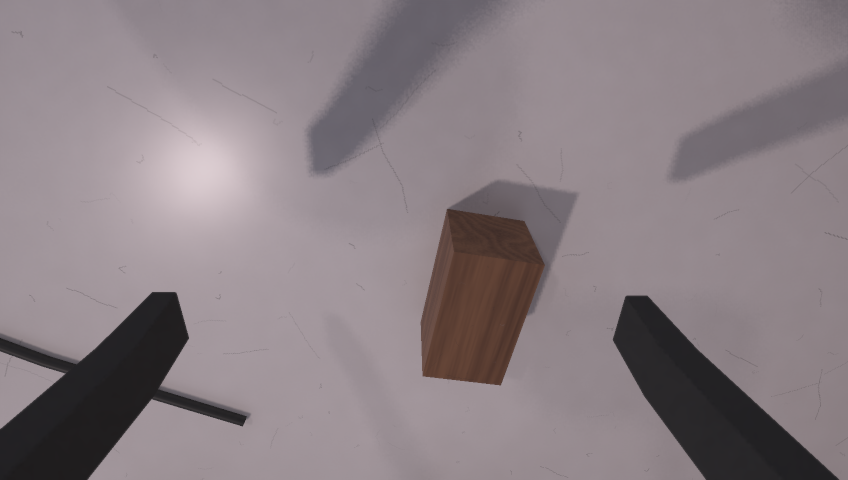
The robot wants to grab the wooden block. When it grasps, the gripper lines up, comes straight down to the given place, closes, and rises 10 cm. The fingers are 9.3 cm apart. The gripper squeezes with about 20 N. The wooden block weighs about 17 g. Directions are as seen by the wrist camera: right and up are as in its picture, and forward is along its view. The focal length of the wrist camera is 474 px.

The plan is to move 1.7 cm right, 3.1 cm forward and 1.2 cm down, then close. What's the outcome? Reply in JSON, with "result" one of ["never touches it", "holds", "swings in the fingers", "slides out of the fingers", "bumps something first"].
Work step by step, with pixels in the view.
Open fingertips: (301, 341) and (633, 343)
Their height above the table: 2.9 cm
Way in: clear.
Between the pads: nothing. They close 0.3 cm short of it.
Answer: {"result": "never touches it"}

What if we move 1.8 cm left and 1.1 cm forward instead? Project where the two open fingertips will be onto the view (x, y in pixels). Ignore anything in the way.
(129, 309) and (526, 311)

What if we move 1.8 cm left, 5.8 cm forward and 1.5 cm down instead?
(217, 333) and (494, 334)

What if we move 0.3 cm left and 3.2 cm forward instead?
(231, 297) and (563, 300)

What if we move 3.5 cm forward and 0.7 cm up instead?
(245, 270) and (569, 273)

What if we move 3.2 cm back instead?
(67, 352) and (707, 354)
